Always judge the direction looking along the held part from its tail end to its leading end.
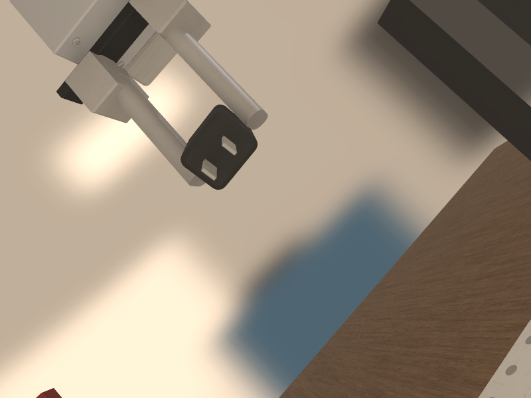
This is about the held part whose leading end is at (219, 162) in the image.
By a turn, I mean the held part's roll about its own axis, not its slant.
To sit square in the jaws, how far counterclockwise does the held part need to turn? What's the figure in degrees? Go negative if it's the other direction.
4
